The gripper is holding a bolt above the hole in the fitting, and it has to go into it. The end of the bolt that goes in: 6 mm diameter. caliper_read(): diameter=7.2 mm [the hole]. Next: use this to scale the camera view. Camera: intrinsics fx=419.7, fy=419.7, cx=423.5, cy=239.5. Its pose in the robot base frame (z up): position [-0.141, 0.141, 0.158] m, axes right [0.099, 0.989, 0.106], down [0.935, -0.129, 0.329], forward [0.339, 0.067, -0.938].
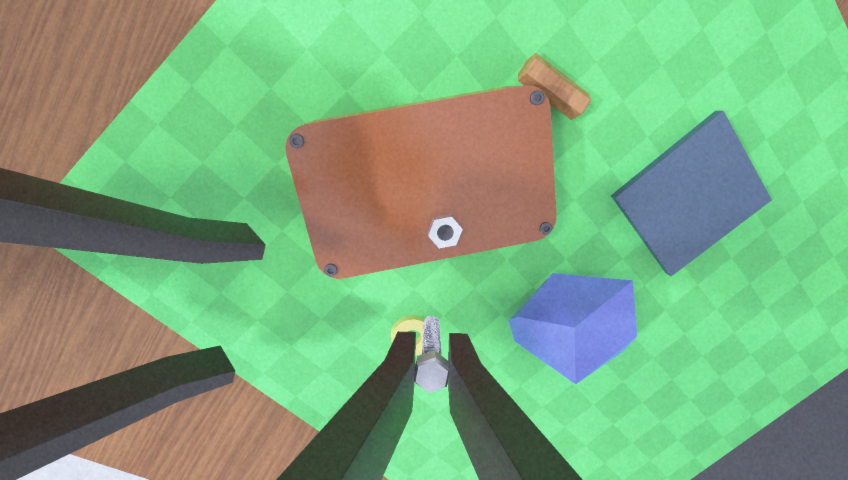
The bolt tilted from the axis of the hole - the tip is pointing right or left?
Right

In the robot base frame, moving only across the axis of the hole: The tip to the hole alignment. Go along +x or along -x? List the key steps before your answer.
Move right ≈ 16.5 mm, along [-0.21, 0.98, 0.00]
Move farther from the camera ≈ -18.1 mm, along [0.98, 0.21, 0.00]
x: 16.5 × -0.21 + -18.1 × 0.98 = -21.2 mm
=> -x

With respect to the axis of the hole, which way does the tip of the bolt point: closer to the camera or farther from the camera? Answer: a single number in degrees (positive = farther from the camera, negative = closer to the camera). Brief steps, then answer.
If it were straight, the bolt would be seen about 31° from end-on
It's seen about 22° from end-on
Its rear end leans 31 - 22 = 9° closer to the camera, so its tip points farther from the camera
=> 9

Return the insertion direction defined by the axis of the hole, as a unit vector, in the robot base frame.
[0.00, 0.00, -1.00]

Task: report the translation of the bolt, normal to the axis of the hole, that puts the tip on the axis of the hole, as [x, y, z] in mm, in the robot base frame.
[-21.2, 12.3, 0.0]

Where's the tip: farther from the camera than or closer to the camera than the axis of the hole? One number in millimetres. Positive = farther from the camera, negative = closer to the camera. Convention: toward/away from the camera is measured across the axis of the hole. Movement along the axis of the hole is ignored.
18.1

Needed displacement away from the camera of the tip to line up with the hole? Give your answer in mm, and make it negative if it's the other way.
-18.1
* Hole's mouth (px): [445, 232]
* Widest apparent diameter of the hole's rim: 17 px
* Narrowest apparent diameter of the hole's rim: 16 px
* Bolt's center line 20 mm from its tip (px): [431, 348]
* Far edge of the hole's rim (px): [447, 240]
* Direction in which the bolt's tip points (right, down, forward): [0.02, -0.20, 0.98]
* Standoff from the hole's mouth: 35.1 mm
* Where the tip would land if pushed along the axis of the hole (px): [421, 281]
